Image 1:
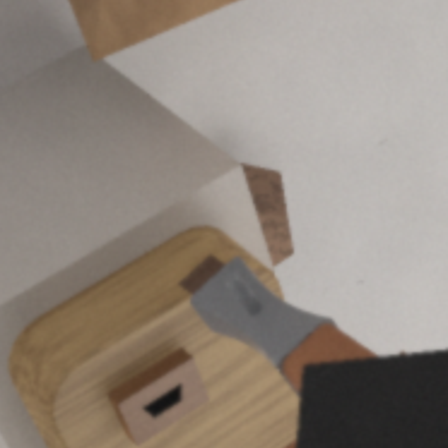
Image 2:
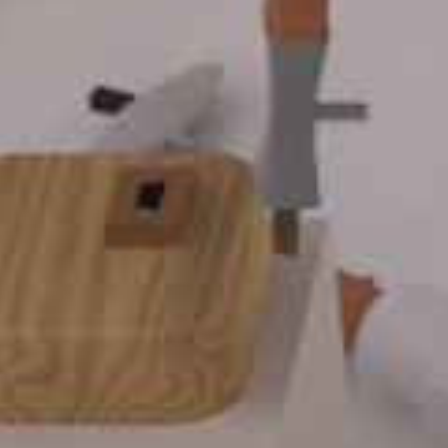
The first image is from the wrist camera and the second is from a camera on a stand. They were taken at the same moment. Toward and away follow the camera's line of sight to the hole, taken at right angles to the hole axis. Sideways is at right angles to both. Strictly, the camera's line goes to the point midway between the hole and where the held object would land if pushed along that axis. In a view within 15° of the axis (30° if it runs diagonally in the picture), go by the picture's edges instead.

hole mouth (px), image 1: (165,402)
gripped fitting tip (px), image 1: (198,274)
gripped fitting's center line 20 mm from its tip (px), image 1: (273,328)
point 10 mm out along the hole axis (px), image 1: (201,438)
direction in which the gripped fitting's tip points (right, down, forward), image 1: [-0.59, -0.44, 0.67]
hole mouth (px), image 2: (150,195)
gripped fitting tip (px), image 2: (283,243)
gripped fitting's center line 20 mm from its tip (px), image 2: (291,97)
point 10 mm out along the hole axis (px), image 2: (141,122)
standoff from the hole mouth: 0.4 mm
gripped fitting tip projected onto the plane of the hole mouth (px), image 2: (283,246)
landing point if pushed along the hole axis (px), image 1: (197,273)
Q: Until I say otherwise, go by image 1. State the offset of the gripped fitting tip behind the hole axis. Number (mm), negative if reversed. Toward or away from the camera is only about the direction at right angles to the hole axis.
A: -12.9
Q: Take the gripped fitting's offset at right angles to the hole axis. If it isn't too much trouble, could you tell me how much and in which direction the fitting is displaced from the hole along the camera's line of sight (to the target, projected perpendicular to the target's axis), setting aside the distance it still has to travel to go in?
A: 12.9 mm toward the camera
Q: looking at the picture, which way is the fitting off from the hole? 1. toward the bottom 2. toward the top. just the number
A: 2
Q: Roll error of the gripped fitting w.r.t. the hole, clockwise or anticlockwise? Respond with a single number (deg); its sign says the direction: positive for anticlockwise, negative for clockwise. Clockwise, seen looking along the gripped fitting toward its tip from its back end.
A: +12.8
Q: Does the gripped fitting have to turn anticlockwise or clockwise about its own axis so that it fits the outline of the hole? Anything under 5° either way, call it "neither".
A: clockwise
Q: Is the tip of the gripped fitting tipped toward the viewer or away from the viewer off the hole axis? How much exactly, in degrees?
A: away, 7.5°
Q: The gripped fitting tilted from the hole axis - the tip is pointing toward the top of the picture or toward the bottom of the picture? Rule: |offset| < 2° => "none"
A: down
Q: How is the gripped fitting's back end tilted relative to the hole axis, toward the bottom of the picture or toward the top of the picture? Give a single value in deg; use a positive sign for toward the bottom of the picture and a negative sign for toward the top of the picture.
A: -2.8
